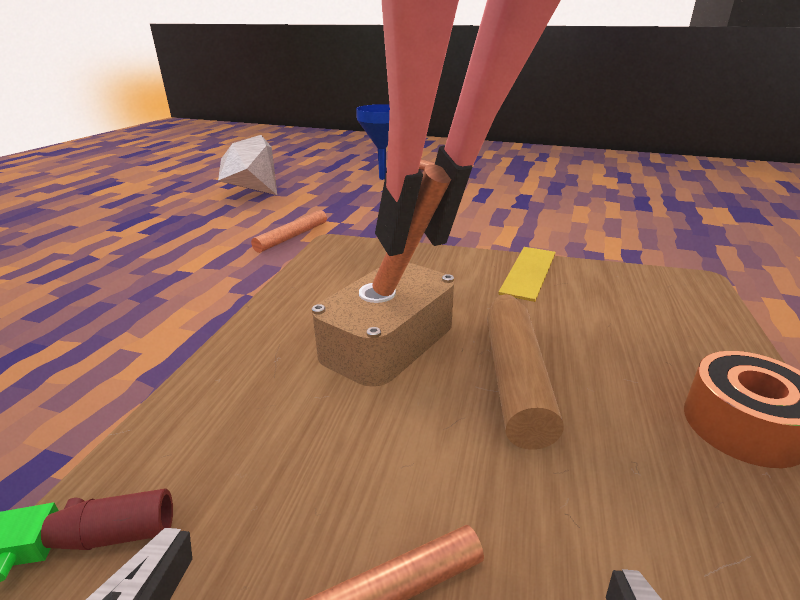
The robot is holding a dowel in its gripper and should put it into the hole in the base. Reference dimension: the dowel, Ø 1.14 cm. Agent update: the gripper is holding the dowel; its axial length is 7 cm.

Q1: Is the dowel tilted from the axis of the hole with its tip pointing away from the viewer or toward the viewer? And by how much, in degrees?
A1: away, 20°
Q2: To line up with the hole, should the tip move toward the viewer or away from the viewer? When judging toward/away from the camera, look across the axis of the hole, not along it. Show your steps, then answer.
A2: Tip at (383, 287), hole at (377, 291)
Gap along the axis ≈ 5.0 mm
Pushed straight in, it lands at (383, 296)
Its miss has a component of 5.2 px toward the viewer
Scale that way ≈ 0.98 px/mm
Offset = 5.2 / 0.98 = 5.3 mm
Final answer: away
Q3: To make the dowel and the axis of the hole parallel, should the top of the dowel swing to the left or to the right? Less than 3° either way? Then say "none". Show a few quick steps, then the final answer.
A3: Tip at (383, 287)
50 mm back along its center line: (419, 211)
If it were straight, that would be at (380, 187)
The difference has a component of 37.6 px to the right
At about 2.32 px/mm, that's 37.6 / 2.32 = 16.2 mm
Its top leans asin(16.2 / 50) = 19° that way, so its tip points to the left
Final answer: left
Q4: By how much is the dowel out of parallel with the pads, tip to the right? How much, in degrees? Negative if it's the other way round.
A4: -9
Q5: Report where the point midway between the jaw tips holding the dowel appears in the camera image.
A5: (411, 238)
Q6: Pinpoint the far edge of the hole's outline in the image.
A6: (377, 284)
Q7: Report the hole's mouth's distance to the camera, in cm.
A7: 24.8 cm
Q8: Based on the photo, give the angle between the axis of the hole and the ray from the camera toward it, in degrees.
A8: 61°
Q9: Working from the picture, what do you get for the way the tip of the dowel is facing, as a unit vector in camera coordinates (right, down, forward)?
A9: [-0.35, 0.62, 0.70]
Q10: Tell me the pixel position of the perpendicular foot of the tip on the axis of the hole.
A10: (376, 282)
